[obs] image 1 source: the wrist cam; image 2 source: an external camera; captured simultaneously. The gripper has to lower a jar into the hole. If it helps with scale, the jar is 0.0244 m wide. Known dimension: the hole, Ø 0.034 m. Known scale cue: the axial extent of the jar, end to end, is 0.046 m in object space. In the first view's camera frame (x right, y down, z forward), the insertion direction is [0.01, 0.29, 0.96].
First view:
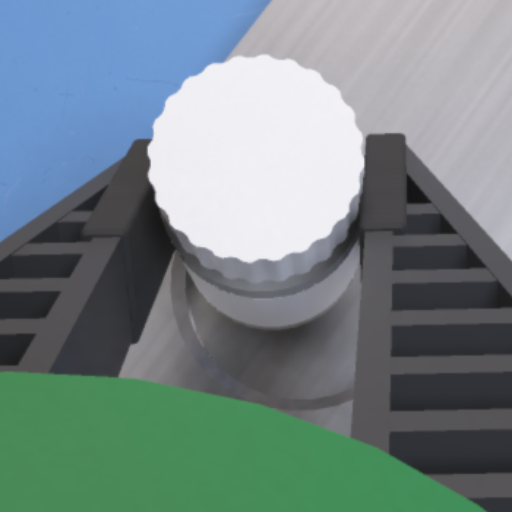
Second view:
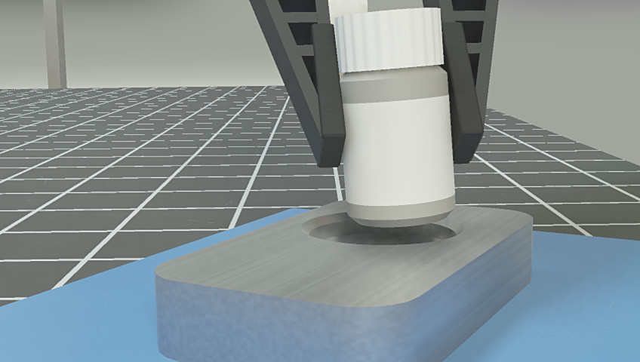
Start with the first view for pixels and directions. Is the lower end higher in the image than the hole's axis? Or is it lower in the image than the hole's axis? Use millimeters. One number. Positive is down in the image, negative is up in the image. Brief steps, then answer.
Lower end at (274, 246), hole at (302, 277)
Gap along the axis ≈ 2.6 mm
Pushed straight in, it lands at (276, 250)
Its miss has a component of 27.3 px up in the image
Scale that way ≈ 6.83 px/mm
Offset = 27.3 / 6.83 = 4.0 mm
Answer: -4.0
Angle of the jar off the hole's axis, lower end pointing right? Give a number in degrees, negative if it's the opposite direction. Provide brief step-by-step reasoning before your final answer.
Lower end at (274, 246)
30 mm back along its center line: (263, 193)
If it were straight, that would be at (247, 184)
The difference has a component of 16.9 px right
At about 8.39 px/mm, that's 16.9 / 8.39 = 2.0 mm
Its top leans asin(2.0 / 30) = 4° that way, so its lower end points left
Answer: -4
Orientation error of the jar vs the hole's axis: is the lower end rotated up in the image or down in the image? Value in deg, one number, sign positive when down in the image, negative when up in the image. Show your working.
Lower end at (274, 246)
30 mm back along its center line: (263, 193)
If it were straight, that would be at (247, 184)
The difference has a component of 8.2 px down in the image
At about 8.06 px/mm, that's 8.2 / 8.06 = 1.0 mm
Its top leans asin(1.0 / 30) = 2° that way, so its lower end points up in the image
Answer: -2
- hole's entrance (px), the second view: (382, 226)
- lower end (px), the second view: (401, 218)
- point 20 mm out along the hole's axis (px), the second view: (382, 140)
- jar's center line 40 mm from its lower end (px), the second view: (389, 40)
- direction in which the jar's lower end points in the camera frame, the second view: [0.08, 0.99, 0.13]
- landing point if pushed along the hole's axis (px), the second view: (401, 229)
